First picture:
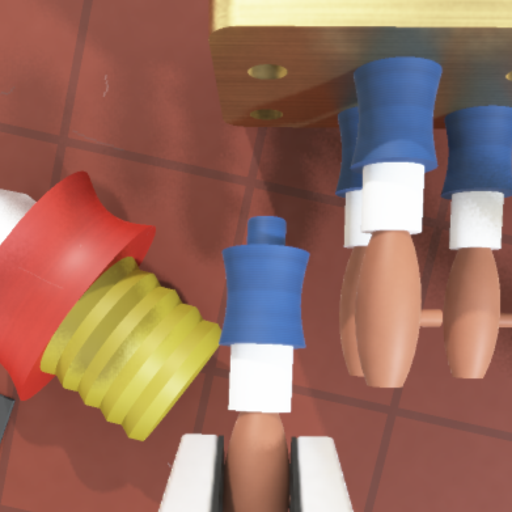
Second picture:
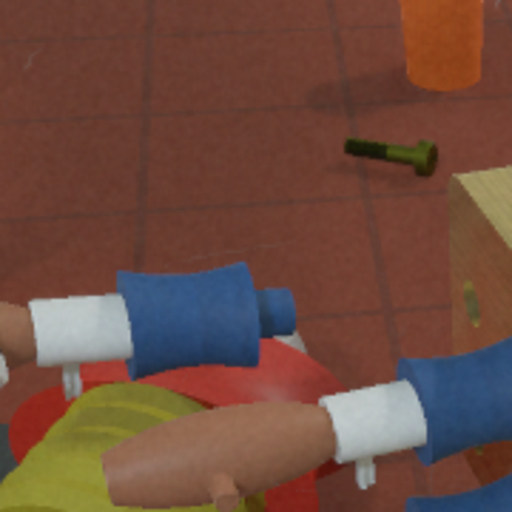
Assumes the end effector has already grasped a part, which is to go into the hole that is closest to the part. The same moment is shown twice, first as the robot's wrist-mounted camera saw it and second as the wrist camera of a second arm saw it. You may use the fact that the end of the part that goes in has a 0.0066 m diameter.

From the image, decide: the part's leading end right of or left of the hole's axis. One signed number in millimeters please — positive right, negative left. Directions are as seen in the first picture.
0.4

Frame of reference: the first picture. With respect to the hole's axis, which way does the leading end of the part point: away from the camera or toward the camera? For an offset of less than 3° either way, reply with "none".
away

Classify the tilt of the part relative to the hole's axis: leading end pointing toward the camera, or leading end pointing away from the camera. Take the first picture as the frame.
away

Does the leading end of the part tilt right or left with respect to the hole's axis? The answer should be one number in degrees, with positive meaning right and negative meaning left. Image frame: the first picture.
1.1

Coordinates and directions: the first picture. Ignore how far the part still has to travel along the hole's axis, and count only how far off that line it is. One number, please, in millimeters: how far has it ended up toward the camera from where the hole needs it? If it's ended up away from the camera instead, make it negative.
+4.6 mm

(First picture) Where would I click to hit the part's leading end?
(267, 220)

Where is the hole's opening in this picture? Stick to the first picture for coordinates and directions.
(267, 72)

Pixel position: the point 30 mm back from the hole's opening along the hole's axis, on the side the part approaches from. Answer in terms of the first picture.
(264, 247)

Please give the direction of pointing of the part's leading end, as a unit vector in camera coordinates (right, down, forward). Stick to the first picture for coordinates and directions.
[0.04, -1.00, 0.00]

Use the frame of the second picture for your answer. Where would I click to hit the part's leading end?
(290, 311)

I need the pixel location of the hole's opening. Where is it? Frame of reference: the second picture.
(471, 303)

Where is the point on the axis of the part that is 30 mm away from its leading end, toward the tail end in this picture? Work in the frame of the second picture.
(55, 332)

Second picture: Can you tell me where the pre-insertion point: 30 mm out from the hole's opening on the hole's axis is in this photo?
(264, 344)

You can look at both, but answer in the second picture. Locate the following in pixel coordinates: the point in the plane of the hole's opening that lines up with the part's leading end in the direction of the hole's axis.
(471, 277)

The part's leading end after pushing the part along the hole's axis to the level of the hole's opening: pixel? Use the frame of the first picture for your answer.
(270, 61)
